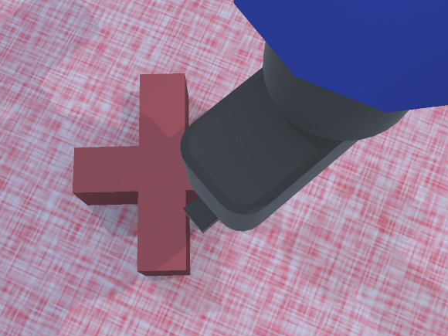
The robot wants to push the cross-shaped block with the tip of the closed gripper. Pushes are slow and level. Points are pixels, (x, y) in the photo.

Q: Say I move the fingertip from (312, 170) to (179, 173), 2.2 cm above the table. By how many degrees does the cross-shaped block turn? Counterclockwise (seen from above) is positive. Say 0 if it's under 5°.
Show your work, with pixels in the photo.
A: In the photo, it goes mostly left.
The center of mass is at (165, 175).
The push's line passes through the center of mass.
Pushing left, through the center of mass, slides it with almost no turn.
Answer: 0
